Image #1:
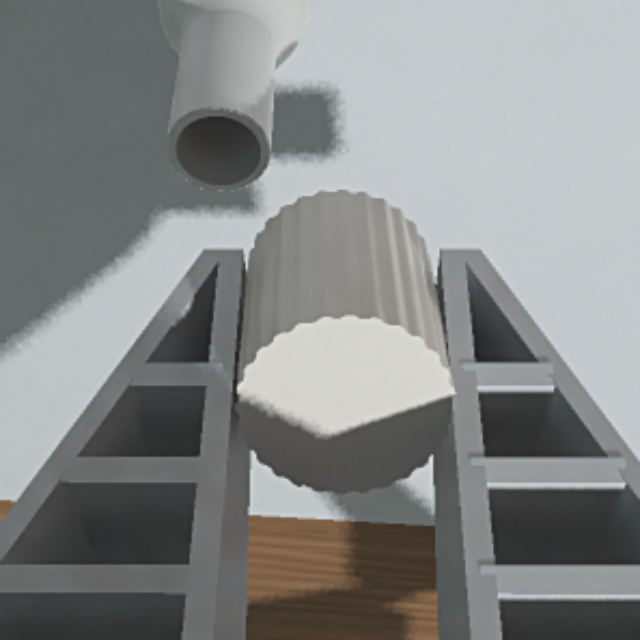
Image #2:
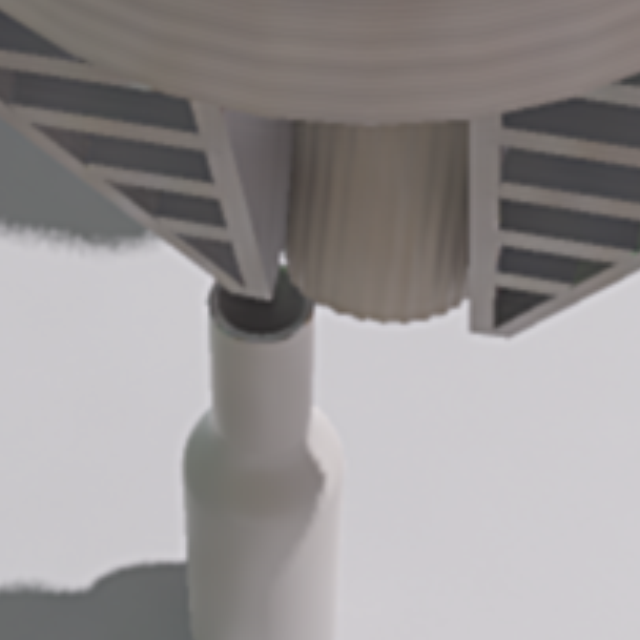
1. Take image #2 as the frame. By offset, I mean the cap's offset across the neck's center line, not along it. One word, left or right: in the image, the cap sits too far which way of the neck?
right
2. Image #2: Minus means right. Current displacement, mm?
-11 mm
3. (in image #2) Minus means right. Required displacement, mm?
11 mm
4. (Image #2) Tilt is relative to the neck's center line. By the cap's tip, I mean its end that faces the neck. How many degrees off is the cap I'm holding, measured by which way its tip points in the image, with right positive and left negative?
-4°
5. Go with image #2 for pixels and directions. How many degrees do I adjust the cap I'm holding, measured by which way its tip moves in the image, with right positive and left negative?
4°
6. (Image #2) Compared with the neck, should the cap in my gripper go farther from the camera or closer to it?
It should go farther from the camera.
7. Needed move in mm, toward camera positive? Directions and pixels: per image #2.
-7 mm
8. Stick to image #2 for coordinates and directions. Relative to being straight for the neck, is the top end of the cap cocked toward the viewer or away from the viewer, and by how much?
Away from the viewer, 13°
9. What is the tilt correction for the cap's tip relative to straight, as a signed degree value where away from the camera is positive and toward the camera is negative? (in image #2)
+13°
